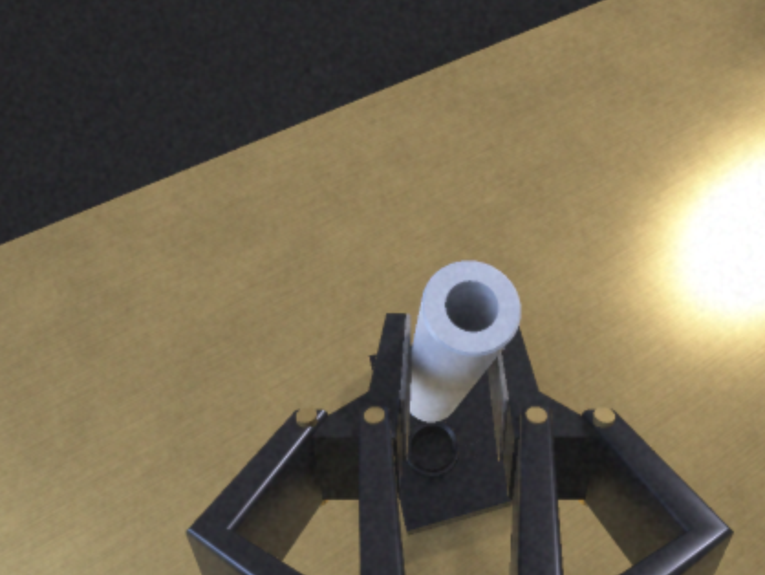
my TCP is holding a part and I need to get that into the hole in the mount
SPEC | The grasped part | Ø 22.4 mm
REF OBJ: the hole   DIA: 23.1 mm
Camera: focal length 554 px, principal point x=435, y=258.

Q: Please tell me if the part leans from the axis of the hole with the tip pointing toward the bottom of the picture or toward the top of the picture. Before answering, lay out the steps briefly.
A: Tip at x=431, y=393
50 mm back along its center line: x=444, y=365
If it were straight, that would be at x=430, y=343
The difference has a component of 20.6 px toward the bottom of the picture
At about 2.93 px/mm, that's 20.6 / 2.93 = 7.0 mm
Its tail end leans asin(7.0 / 50) = 8° that way, so its tip points toward the top of the picture
=> up

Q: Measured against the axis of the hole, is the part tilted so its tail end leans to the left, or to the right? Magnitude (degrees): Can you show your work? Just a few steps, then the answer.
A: Tip at x=431, y=393
50 mm back along its center line: x=444, y=365
If it were straight, that would be at x=430, y=343
The difference has a component of 14.2 px to the right
At about 3.11 px/mm, that's 14.2 / 3.11 = 4.6 mm
Its tail end leans asin(4.6 / 50) = 5° that way, so its tip points to the left
=> 5 degrees right
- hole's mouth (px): x=432, y=446
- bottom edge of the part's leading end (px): x=430, y=422
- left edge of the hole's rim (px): x=410, y=446
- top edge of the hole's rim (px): x=432, y=424
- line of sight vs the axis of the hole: 13 degrees
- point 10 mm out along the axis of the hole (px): x=432, y=441
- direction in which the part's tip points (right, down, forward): [-0.09, 0.40, 0.91]

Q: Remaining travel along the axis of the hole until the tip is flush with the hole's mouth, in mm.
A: Can't tell exactly when looking along the axis: roughly 74 to 106 mm. A look from the side would settle it.
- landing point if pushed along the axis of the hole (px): x=432, y=446
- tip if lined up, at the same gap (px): x=430, y=392
